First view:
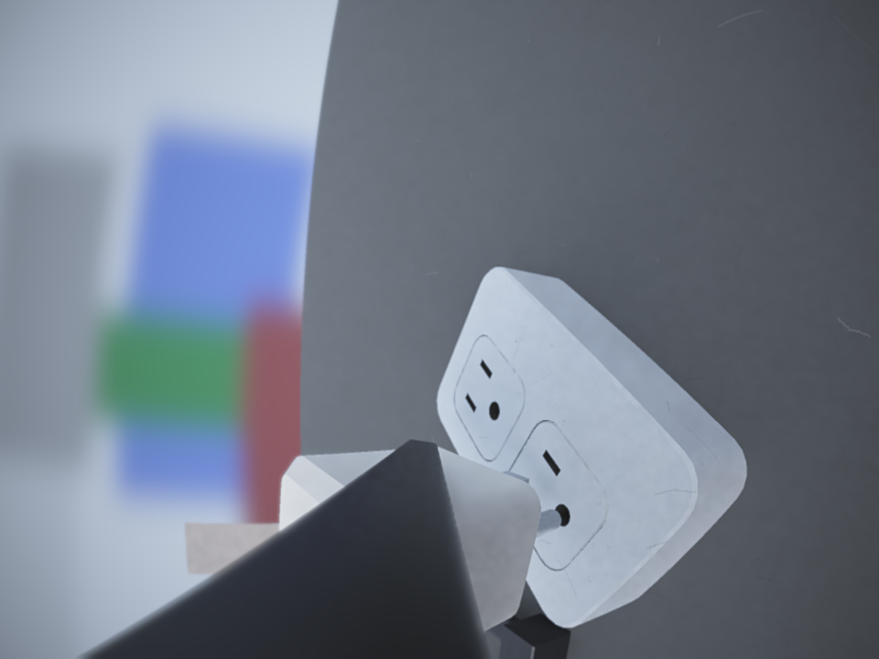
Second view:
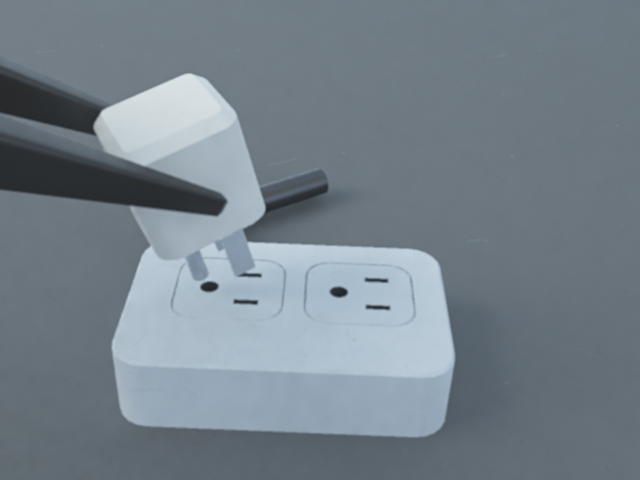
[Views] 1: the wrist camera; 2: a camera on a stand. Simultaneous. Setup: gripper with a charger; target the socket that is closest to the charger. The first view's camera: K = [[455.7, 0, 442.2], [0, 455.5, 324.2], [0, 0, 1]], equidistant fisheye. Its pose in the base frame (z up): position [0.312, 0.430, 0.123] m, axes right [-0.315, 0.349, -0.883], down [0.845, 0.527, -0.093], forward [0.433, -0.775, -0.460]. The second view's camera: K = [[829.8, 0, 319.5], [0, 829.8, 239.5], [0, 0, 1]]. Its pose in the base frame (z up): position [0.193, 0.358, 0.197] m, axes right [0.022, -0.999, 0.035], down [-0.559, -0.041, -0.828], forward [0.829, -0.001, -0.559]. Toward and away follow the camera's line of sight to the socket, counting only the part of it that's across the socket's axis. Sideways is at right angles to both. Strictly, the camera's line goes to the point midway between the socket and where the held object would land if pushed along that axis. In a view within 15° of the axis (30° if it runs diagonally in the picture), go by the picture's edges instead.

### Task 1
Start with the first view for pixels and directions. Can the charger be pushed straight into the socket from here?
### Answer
No. Swing the charger's back end 5° up in the image and 15° farther from the camera, pivoting on its tip. Roll it 28° clockwise, as seen from its back end. Shift the charger 2 mm up in the image and 1 mm farther from the camera. Then guide it straight in.
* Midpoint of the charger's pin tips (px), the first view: (531, 510)
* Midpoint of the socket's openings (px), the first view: (549, 496)
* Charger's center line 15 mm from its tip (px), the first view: (488, 524)
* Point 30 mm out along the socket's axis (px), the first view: (435, 512)
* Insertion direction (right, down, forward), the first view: [0.88, 0.09, 0.46]
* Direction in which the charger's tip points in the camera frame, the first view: [0.72, 0.11, 0.68]
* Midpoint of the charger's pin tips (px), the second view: (219, 266)
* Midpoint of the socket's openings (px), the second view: (229, 287)
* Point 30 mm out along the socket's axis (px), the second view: (227, 197)
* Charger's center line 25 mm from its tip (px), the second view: (194, 200)
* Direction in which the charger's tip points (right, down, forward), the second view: [0.19, 0.72, 0.67]
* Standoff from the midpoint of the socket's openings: 7 mm
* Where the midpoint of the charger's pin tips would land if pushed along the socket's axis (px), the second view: (220, 286)
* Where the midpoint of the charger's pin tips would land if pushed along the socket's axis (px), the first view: (554, 506)
